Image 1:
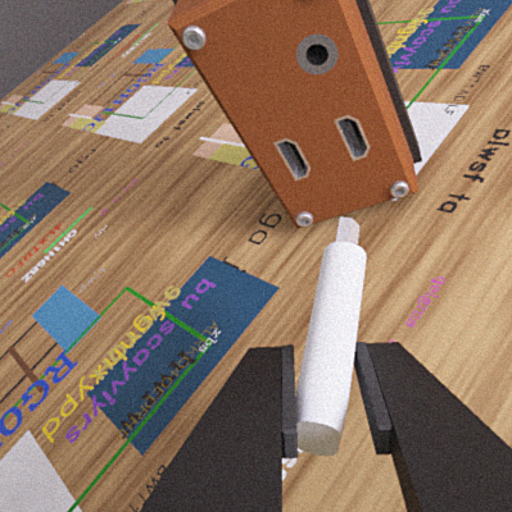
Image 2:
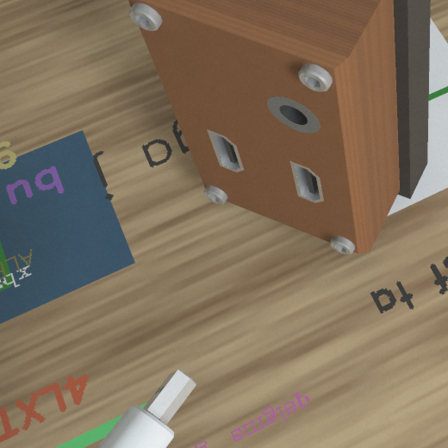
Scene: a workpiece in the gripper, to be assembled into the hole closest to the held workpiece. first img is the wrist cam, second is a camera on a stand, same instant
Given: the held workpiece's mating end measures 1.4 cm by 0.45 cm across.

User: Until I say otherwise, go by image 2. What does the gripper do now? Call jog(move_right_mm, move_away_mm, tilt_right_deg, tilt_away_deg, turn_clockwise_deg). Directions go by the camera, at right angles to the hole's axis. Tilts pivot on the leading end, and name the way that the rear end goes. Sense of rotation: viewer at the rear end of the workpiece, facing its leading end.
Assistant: jog(3.0, 5.2, 9, -3, -24)
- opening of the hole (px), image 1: (354, 137)
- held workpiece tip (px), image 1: (348, 237)
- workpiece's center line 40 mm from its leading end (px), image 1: (323, 397)
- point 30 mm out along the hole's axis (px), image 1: (358, 202)
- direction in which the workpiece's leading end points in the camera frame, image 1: [0.18, -0.77, 0.62]
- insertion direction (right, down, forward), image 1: [0.04, -0.73, 0.68]
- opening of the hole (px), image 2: (308, 184)
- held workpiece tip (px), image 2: (184, 377)
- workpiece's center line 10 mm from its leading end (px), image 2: (149, 423)
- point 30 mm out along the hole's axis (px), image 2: (241, 305)
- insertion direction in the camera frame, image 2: [0.39, -0.78, 0.49]
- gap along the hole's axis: 48.4 mm
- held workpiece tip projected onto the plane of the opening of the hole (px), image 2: (300, 169)
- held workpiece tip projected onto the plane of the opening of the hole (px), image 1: (343, 123)
